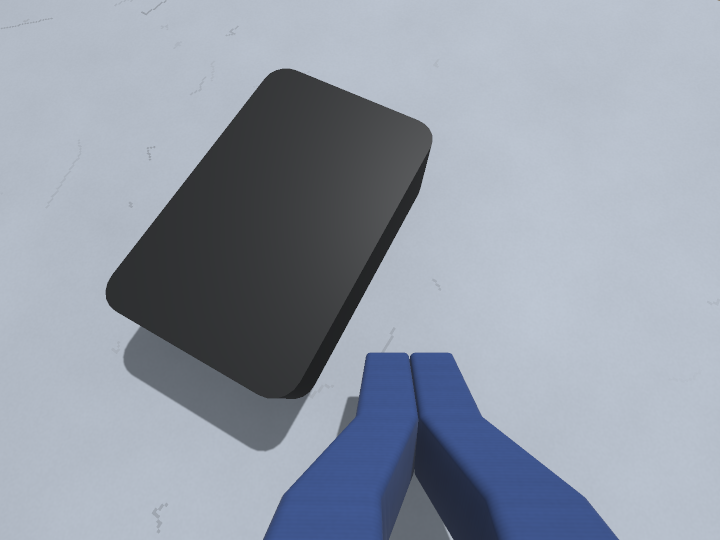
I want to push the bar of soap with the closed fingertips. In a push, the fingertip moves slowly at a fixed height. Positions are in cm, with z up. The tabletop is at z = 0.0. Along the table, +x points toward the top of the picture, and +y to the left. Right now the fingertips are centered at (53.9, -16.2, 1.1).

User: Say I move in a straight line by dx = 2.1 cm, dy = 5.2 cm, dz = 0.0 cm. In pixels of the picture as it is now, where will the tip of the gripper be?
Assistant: (201, 299)

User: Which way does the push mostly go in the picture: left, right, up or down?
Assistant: left

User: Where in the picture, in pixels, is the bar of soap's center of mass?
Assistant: (289, 227)

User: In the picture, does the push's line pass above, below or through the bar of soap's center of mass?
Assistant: Below it

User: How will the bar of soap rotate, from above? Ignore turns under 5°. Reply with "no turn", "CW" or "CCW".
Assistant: CW
